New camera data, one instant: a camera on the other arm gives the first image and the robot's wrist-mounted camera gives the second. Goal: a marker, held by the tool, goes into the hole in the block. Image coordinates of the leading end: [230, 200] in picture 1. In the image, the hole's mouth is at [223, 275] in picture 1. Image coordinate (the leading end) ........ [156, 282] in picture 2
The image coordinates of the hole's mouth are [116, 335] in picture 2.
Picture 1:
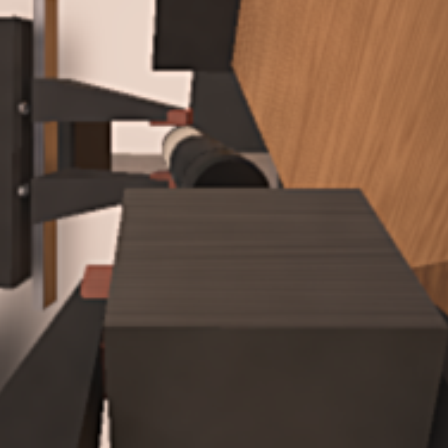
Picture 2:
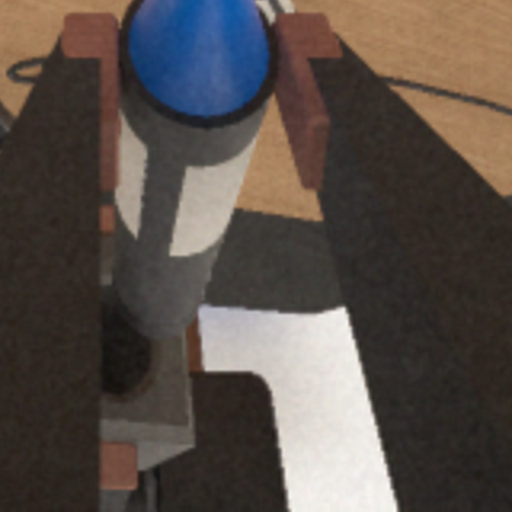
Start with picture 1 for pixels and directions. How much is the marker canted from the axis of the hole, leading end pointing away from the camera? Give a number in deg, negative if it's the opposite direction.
-21

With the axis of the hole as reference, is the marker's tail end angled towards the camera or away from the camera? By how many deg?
21° away

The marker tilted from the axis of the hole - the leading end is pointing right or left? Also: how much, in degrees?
7° right

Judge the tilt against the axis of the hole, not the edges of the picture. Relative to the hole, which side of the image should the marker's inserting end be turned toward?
Left
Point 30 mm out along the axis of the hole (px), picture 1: [210, 181]
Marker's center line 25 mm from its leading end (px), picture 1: [212, 180]
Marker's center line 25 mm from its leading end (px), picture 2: [163, 245]
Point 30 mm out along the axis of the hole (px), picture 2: [172, 289]
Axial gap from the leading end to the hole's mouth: 22.1 mm
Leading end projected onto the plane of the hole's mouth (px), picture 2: [117, 315]
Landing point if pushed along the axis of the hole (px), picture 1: [243, 273]

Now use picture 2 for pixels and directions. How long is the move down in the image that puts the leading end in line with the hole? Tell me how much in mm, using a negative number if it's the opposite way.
+3.5

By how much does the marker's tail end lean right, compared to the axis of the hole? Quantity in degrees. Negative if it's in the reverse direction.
-21
